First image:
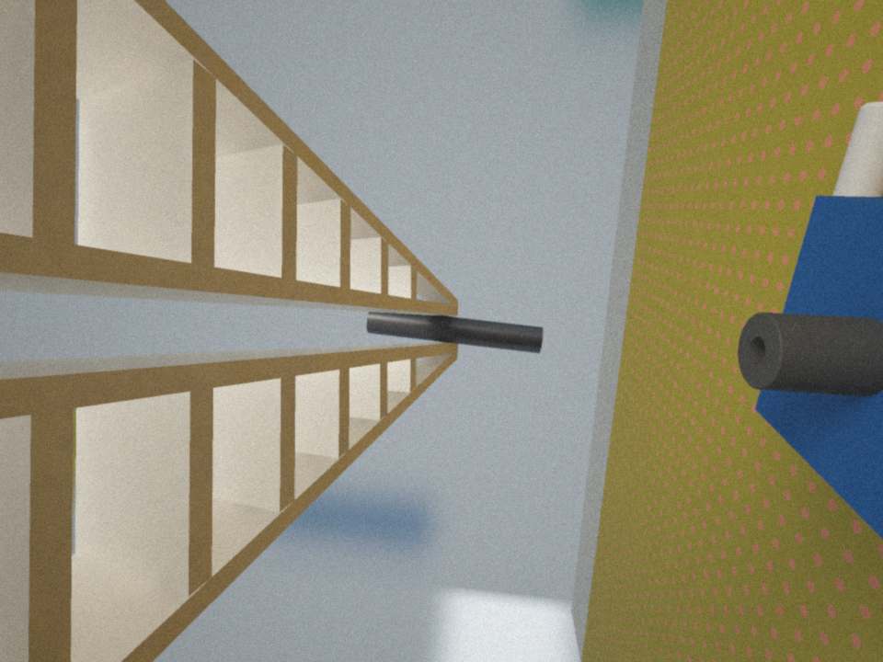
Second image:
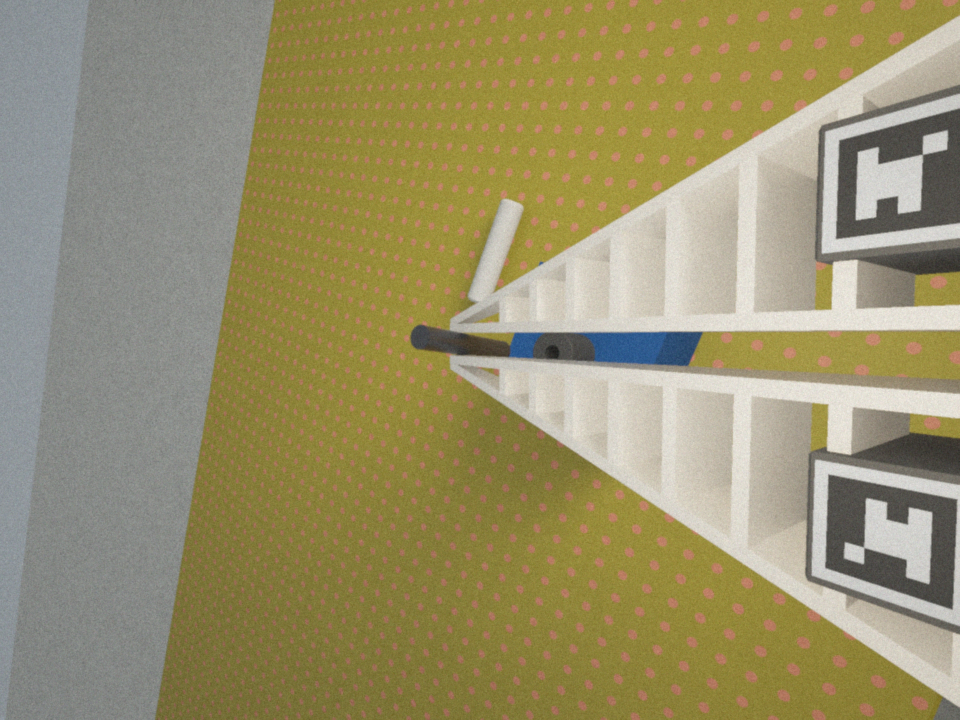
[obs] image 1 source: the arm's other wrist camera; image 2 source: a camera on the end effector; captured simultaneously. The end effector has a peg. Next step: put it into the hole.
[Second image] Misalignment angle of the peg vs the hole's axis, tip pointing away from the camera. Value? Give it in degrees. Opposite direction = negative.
2

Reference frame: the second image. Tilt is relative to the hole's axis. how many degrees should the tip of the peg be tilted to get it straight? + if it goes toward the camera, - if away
+2°

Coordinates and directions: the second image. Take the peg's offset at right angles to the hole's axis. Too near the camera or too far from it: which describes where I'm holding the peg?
Too near the camera.

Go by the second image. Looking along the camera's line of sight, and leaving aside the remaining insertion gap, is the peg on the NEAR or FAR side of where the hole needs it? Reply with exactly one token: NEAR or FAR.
NEAR
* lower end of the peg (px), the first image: (540, 340)
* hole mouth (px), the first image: (757, 350)
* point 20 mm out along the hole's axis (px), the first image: (675, 346)
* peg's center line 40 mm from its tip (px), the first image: (384, 321)
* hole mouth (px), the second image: (552, 353)
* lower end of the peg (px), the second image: (502, 351)
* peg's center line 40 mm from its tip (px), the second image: (428, 338)
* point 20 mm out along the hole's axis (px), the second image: (529, 351)
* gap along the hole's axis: 55.7 mm
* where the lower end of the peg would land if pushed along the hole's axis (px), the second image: (571, 354)
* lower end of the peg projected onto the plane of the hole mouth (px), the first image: (779, 354)
